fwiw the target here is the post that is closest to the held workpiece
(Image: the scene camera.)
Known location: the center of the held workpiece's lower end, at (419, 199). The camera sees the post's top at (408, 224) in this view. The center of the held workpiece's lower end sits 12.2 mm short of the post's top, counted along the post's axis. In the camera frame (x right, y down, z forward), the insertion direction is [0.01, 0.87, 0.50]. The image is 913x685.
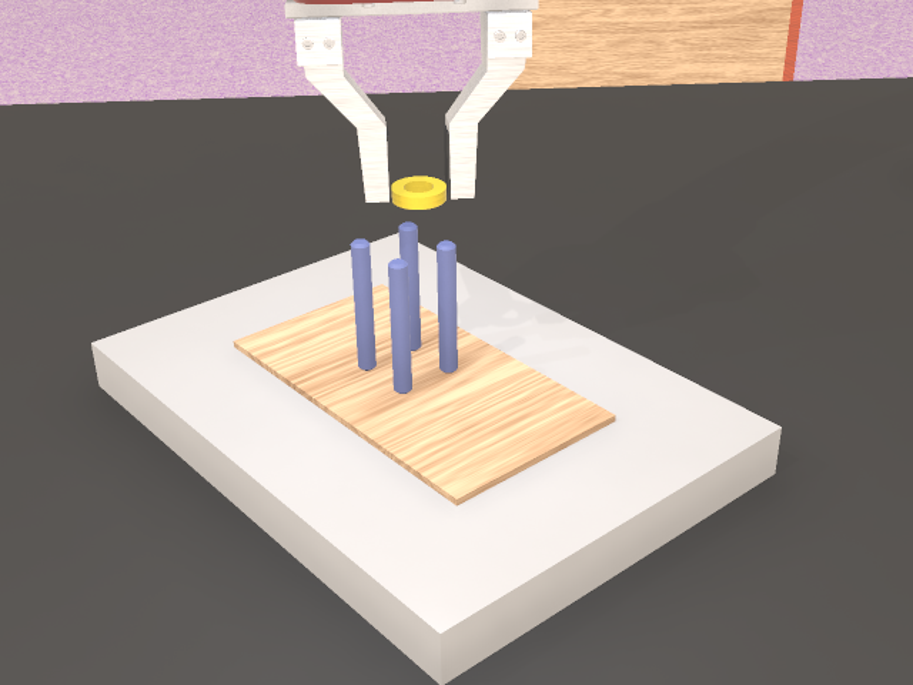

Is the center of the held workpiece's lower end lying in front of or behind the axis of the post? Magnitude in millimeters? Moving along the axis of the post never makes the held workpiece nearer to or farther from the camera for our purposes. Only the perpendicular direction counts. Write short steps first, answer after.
Lower end at (419, 199), post at (408, 224)
Gap along the axis ≈ 12.2 mm
Pushed straight on, it lands at (419, 226)
Its miss has a component of 2.1 px toward the viewer
Scale that way ≈ 1.0 px/mm
Offset = 2.1 / 1.0 = 2.1 mm
Final answer: 2.1 mm in front
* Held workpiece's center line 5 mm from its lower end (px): (418, 187)
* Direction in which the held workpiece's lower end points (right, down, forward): [0.01, 0.87, 0.50]
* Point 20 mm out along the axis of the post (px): (406, 179)
